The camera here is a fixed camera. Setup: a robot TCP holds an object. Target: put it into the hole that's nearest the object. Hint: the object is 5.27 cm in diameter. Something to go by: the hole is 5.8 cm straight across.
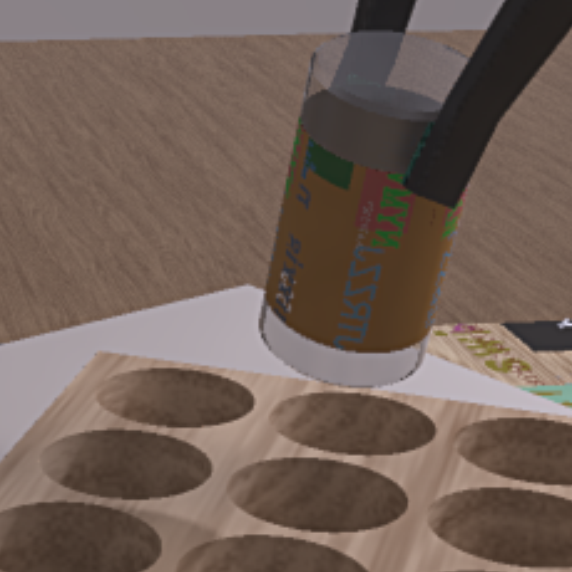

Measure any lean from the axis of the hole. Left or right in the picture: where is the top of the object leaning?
Right
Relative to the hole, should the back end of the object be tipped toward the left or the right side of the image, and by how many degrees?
Toward the left side, 7.3 degrees
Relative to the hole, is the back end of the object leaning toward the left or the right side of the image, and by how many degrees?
Toward the right side, 7.3 degrees
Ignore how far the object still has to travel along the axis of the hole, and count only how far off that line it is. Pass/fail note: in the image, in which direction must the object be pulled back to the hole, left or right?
Left
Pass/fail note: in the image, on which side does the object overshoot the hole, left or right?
Right
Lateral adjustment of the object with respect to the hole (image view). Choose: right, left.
Left
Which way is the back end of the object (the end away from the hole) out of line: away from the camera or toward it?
Toward it
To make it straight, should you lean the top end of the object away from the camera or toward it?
away
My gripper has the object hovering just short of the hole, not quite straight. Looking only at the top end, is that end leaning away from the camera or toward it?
Toward the camera.
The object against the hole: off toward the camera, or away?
away
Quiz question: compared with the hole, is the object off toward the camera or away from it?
Away from it
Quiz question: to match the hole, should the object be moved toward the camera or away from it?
Toward it
